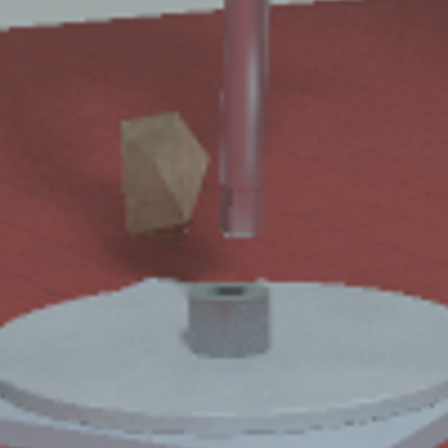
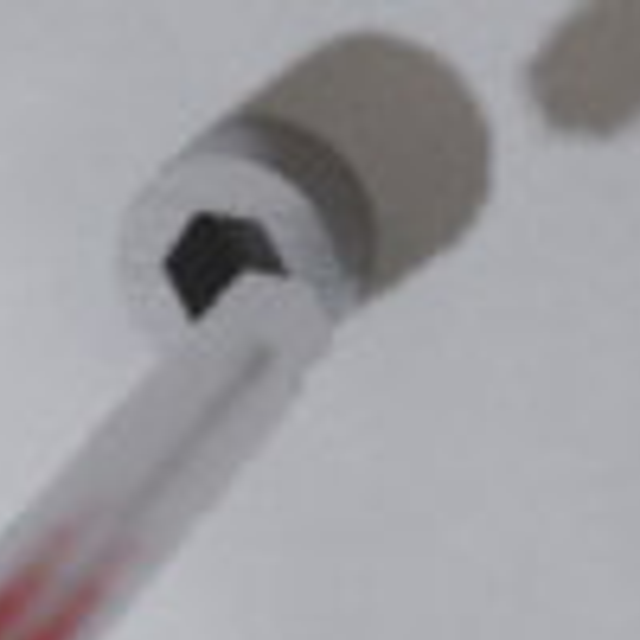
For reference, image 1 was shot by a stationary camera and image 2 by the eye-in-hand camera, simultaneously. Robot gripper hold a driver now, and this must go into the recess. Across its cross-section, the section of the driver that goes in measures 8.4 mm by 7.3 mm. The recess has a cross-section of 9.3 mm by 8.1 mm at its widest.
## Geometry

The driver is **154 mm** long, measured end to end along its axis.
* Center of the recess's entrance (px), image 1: [228, 290]
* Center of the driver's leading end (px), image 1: [241, 232]
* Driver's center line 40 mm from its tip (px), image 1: [246, 27]
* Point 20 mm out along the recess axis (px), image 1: [225, 187]
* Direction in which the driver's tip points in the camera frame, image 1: [-0.02, 0.95, 0.31]
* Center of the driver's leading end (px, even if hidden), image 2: [277, 326]
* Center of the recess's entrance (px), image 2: [227, 274]
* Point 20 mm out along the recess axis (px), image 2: [146, 360]
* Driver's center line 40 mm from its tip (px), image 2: [63, 574]
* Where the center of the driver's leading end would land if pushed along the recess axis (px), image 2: [314, 284]
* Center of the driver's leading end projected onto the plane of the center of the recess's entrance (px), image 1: [243, 283]

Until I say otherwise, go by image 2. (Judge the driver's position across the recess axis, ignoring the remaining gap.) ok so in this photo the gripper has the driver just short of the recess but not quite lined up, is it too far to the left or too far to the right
too far to the right

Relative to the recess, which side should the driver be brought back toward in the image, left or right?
Left

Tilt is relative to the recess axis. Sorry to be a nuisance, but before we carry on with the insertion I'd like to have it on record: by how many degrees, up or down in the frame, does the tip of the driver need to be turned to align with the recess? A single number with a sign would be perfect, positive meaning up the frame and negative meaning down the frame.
-5°

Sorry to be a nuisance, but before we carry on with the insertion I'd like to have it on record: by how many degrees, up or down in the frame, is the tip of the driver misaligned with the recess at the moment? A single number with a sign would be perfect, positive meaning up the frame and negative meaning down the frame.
+5°

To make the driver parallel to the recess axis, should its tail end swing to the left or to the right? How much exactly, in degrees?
Right, 4°
